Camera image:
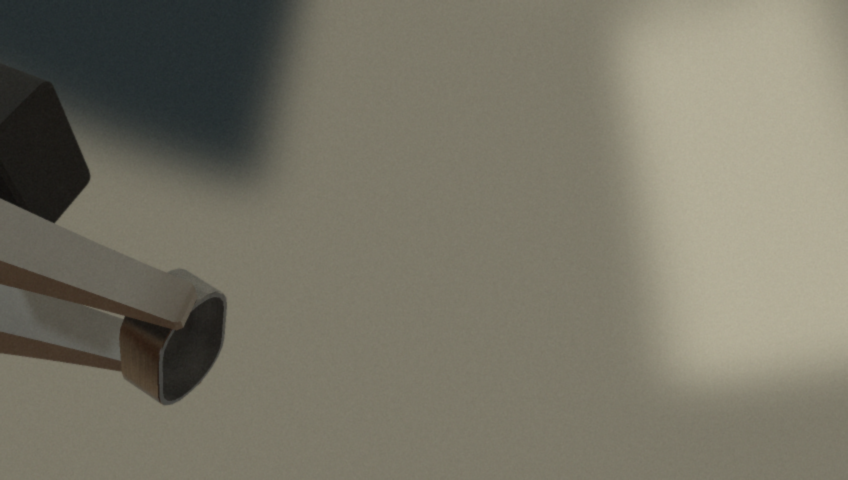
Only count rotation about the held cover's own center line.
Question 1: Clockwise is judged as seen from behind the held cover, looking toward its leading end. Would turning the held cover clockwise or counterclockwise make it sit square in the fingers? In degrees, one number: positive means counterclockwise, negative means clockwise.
-17.0
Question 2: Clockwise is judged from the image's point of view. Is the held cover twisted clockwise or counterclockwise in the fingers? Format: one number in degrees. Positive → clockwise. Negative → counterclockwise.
17.0
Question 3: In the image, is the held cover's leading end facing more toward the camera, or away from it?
toward
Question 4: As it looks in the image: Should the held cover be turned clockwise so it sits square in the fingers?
no
